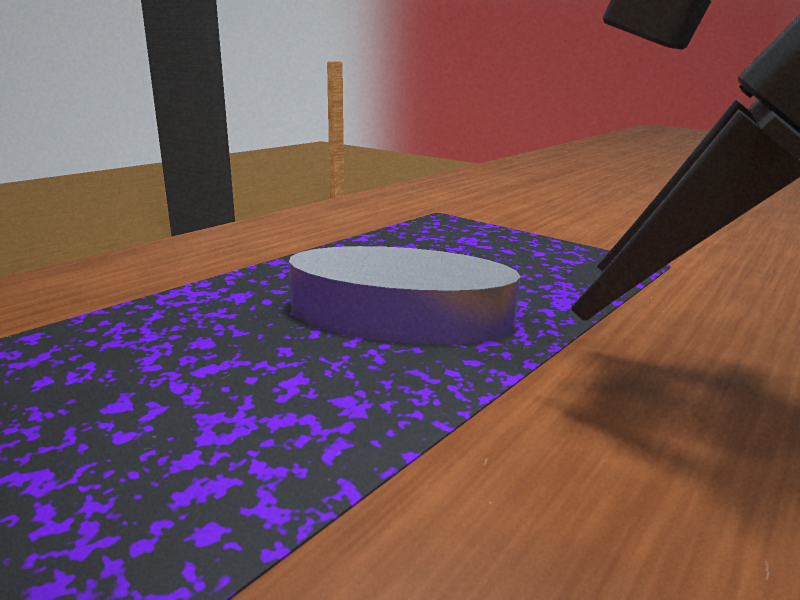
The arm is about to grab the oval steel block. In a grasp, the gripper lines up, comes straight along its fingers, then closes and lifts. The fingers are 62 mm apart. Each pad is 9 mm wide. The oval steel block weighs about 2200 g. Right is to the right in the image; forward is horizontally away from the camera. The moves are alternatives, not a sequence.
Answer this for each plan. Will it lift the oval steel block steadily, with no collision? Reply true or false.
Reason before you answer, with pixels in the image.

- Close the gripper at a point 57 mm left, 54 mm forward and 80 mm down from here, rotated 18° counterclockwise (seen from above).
Open fingertips: (454, 400) and (460, 351)
Their height above the table: -32 mm
Way in: a finger hits the table at (506, 356).
Answer: false

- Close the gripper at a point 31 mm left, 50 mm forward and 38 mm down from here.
Open fingertips: (488, 337) and (520, 300)
Their height above the table: 10 mm
Way in: clear.
The fingers overlap it by 14 mm from their tips.
They meet a corner or a slope.
That's too steep for friction to hold.
Answer: false
